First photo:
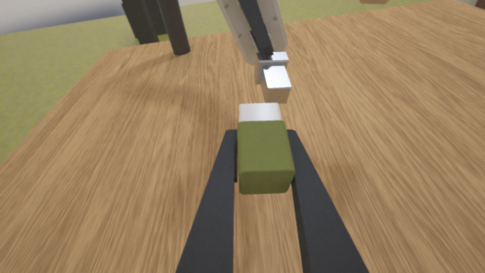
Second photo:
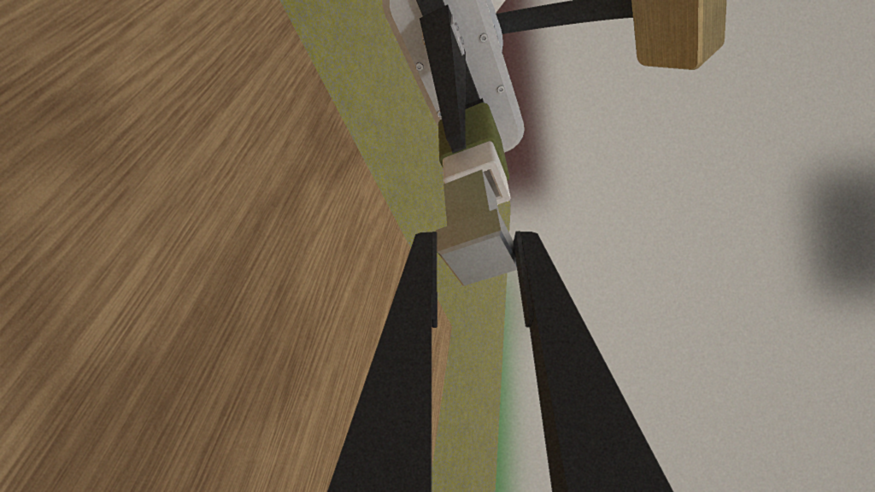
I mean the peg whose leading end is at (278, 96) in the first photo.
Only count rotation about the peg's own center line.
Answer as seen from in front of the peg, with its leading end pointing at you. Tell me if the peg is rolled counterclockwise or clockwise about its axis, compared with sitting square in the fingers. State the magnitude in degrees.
Clockwise, 24.9 deg
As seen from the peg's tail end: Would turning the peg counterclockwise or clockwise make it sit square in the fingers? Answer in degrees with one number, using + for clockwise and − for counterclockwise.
24.9
